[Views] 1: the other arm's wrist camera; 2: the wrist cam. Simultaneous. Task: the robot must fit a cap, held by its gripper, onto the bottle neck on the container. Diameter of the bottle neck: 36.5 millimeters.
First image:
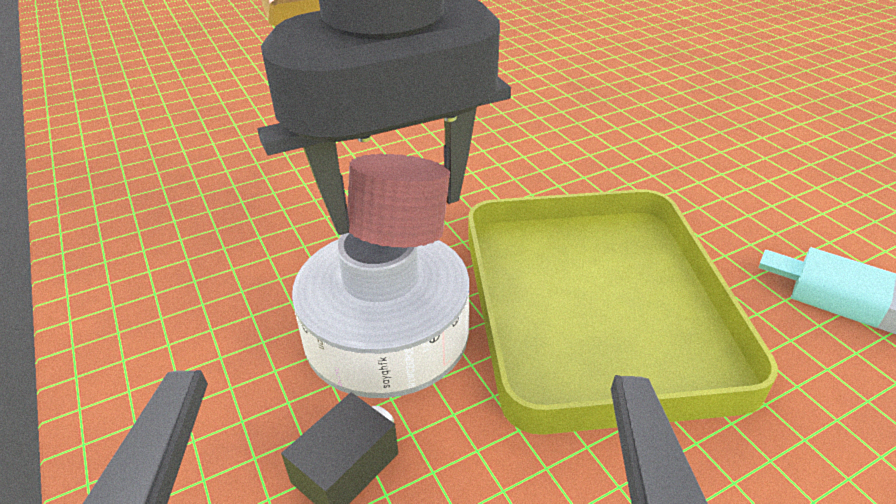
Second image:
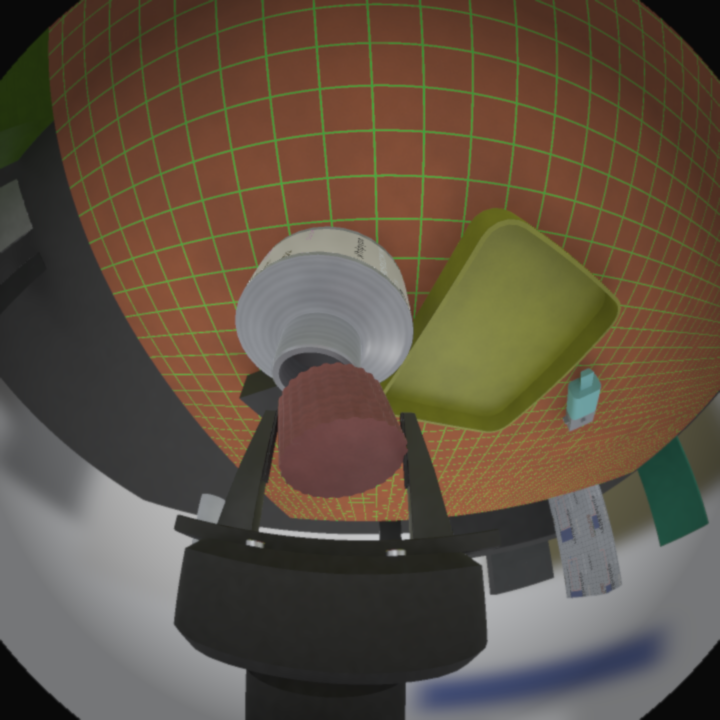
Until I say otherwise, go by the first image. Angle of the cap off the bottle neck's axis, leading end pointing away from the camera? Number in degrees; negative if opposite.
-16
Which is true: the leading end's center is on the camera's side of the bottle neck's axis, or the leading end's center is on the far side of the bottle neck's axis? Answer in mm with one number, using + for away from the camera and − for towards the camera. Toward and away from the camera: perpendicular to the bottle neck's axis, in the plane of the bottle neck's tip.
-3.7
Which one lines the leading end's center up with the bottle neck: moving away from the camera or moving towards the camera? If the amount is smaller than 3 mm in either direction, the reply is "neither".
away
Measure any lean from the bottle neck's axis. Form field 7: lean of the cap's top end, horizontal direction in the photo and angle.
Right, 9°
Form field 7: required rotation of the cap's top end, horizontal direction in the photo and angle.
Left, 9°
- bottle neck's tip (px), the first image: (376, 242)
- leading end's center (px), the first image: (395, 228)
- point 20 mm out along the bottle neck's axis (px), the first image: (372, 206)
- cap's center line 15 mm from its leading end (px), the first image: (397, 196)
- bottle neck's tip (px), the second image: (315, 379)
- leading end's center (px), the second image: (331, 408)
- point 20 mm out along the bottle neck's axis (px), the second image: (308, 421)
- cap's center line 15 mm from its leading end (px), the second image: (338, 435)
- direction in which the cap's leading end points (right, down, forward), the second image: [-0.22, -0.52, 0.82]
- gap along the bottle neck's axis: 9.6 mm
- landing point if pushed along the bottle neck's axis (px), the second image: (333, 389)
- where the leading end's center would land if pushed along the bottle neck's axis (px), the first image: (396, 245)
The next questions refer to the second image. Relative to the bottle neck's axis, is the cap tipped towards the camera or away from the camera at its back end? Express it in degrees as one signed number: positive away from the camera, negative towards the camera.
-15
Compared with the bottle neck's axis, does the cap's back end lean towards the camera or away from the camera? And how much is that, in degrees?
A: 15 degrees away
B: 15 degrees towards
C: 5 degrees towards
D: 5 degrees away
B
